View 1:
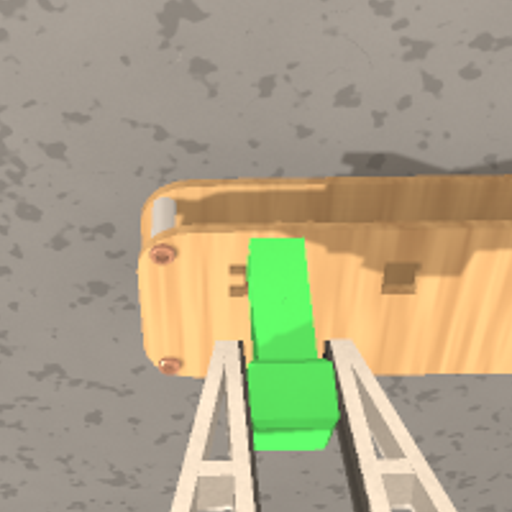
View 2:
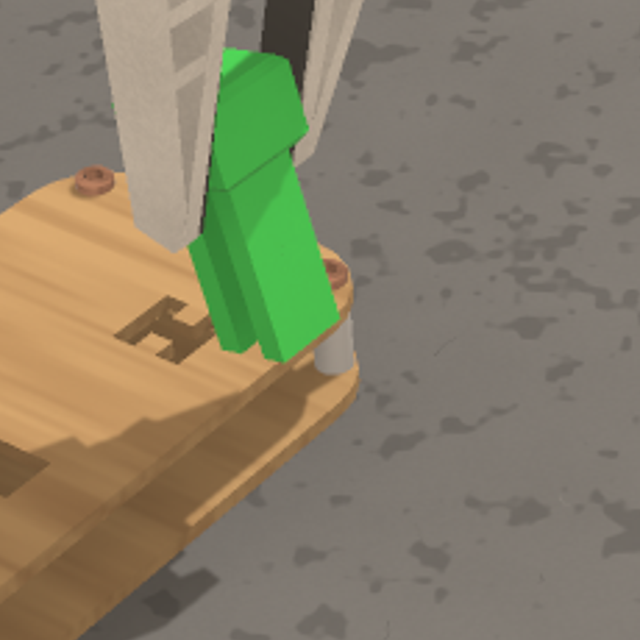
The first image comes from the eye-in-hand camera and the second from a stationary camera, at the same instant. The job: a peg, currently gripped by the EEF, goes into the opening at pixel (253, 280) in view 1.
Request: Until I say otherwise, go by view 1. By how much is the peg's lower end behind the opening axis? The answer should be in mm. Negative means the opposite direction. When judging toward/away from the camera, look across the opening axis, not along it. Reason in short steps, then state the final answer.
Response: View 1: tip at (274,250), opening at (253,280)
View 2: tip at (281,334), opening at (172,329)
Let g be the gap along the axis, d the offset away from view 1's camera, and s the offset to the right in view 1
s ≈ 4.7 mm
In view 1 it looks -5.1 mm out along the axis: 0.78 g + 0.63 d - 0.01 s = -5.1
In view 2 it looks 12.2 mm across the axis (right is positive): -0.77 d - 0.64 s = 12.2
Solving: g = 9.5 mm, d = -19.8 mm
=> -19.8
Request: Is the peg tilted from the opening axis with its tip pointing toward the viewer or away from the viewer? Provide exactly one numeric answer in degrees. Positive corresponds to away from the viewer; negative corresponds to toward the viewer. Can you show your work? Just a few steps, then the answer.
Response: Tip at (274,250)
30 mm back along its center line: (289,418)
If it were straight, that would be at (288,398)
The difference has a component of 25.5 px away from the viewer
At about 3.55 px/mm, that's 25.5 / 3.55 = 7.2 mm
Its rear end leans asin(7.2 / 30) = 14° that way, so its tip points toward the viewer
=> -14
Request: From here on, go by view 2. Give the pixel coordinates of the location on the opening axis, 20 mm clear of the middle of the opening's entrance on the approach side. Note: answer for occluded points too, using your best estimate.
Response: (154,190)
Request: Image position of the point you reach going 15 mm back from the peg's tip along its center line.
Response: (244,220)
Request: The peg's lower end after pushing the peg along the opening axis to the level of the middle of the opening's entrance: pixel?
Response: (287,399)
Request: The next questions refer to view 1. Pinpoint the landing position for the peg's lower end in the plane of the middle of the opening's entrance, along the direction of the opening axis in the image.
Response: (271,212)
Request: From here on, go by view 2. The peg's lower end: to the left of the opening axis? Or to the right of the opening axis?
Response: right
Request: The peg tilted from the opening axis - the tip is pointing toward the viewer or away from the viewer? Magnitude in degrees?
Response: 9 degrees toward
